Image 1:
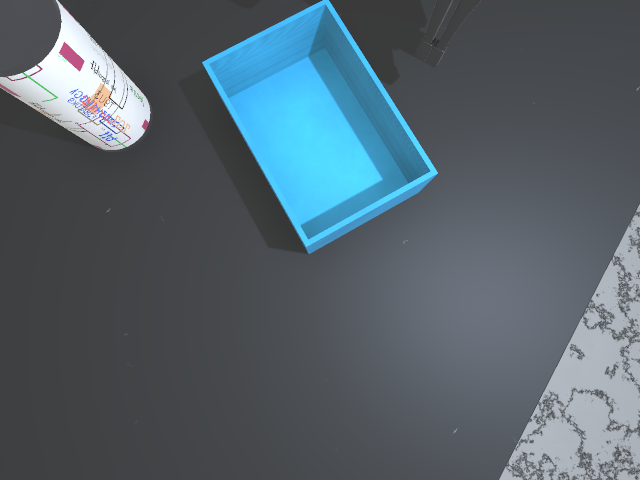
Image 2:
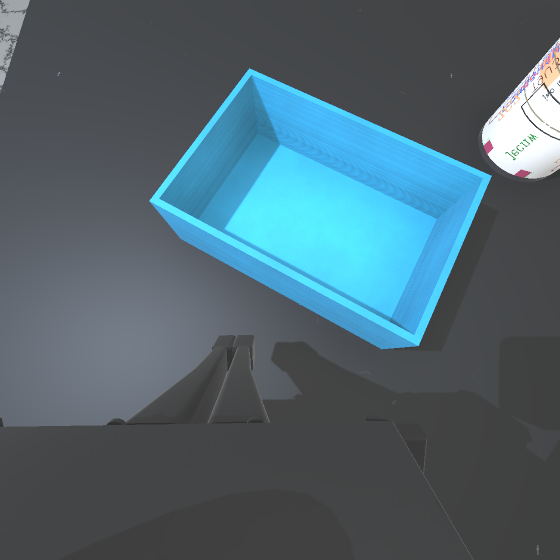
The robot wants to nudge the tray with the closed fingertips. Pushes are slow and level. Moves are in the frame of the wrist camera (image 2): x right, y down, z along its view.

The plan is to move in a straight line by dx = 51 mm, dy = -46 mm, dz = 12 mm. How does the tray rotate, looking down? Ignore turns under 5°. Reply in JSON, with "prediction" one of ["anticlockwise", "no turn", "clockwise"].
{"prediction": "anticlockwise"}
